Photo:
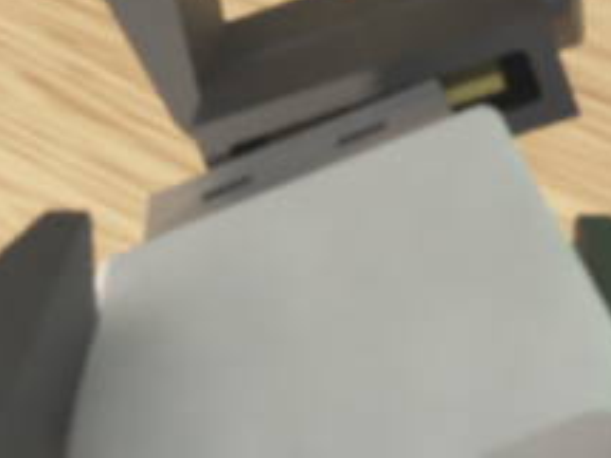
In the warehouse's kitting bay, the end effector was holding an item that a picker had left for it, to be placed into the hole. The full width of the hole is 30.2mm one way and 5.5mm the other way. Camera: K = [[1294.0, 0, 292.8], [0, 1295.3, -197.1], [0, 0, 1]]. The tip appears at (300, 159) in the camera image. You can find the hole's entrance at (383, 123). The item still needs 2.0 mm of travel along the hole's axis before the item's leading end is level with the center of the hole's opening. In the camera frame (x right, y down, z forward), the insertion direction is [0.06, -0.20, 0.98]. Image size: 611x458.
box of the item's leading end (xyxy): [144, 76, 455, 240]
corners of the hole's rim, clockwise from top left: (225, 146), (525, 47), (545, 99), (246, 196)
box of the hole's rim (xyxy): [225, 47, 545, 196]
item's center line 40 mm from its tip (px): (338, 421)
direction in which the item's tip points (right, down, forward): [-0.06, -0.15, 0.99]
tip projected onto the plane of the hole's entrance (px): (301, 149)
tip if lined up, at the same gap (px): (383, 132)
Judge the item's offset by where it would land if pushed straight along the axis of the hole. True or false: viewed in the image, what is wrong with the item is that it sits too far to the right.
False
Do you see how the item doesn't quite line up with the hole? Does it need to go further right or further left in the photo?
It needs to go further right.
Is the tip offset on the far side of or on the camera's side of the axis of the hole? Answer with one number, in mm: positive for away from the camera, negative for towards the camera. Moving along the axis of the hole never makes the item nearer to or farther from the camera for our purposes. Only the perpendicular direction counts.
+3.3
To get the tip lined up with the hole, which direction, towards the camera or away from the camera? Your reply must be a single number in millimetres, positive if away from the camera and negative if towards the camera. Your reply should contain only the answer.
-3.3
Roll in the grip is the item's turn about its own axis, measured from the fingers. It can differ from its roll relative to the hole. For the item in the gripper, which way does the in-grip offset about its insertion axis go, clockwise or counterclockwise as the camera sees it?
counterclockwise
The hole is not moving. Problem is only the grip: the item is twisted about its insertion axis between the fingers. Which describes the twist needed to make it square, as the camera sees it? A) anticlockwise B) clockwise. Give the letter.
B
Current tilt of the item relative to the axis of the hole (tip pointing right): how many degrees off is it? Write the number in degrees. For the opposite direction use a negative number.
-7
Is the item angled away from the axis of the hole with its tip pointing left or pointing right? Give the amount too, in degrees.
left, 7°
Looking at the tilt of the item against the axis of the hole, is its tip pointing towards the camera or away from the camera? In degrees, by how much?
away, 3°
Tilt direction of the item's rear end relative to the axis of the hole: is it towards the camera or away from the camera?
towards
